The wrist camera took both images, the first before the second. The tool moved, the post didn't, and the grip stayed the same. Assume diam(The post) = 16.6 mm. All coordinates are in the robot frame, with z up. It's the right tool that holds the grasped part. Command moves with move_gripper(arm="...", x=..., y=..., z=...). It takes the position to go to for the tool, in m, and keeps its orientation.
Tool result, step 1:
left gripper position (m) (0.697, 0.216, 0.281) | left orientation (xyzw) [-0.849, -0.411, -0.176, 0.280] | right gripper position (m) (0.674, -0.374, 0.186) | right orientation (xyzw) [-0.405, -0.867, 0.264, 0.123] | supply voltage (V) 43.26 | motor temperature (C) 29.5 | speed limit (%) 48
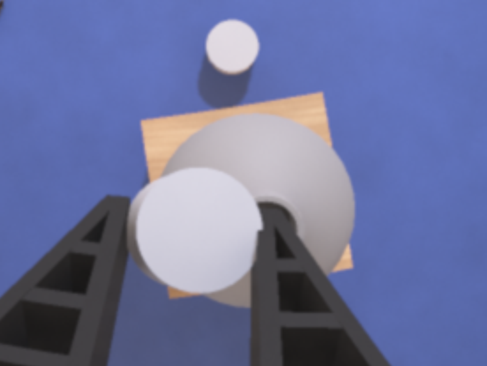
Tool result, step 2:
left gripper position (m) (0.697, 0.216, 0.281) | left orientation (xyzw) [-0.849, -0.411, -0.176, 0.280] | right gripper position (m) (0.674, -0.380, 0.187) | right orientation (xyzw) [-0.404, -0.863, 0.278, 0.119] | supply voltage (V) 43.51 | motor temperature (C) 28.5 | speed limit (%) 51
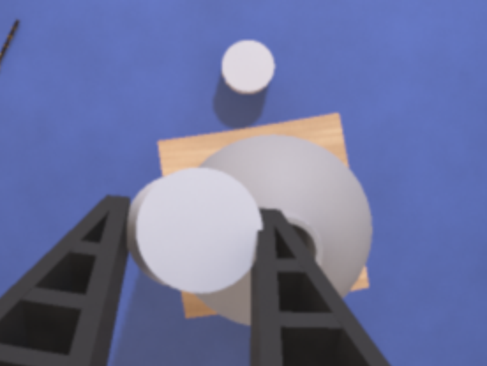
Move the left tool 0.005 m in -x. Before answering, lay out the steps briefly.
Now at (0.697, 0.216, 0.281)
Move by (-0.005, 0.000, 0.000)
x: 0.697 - 0.005 = 0.692
y: 0.216 + 0.000 = 0.216
z: 0.281 + 0.000 = 0.281
Final answer: move_gripper(arm="left", x=0.692, y=0.216, z=0.281)

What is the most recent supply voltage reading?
43.51 V
